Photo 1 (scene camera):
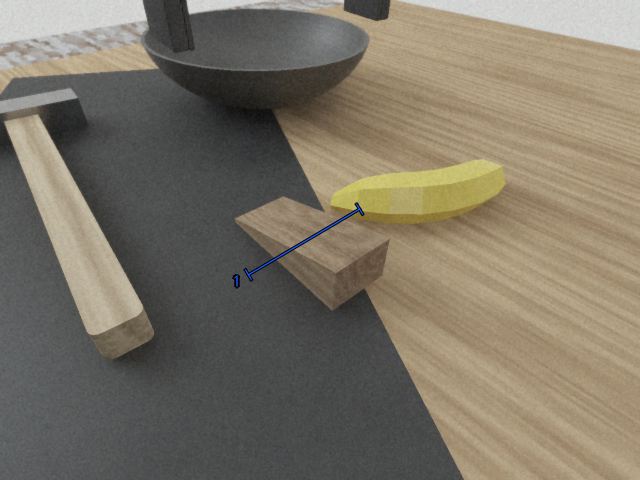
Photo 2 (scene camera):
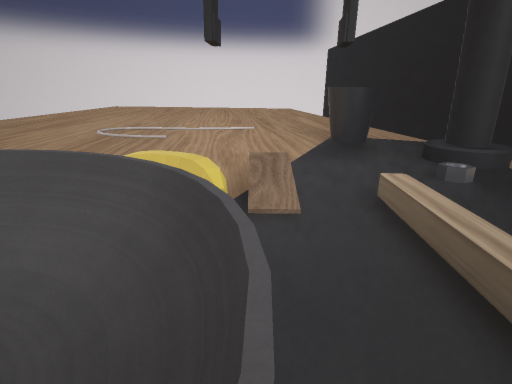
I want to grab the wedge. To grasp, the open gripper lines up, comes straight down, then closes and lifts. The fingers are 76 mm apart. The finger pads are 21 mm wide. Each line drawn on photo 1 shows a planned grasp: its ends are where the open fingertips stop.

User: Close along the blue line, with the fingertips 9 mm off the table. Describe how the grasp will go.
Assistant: A finger hits the banana on the way in.
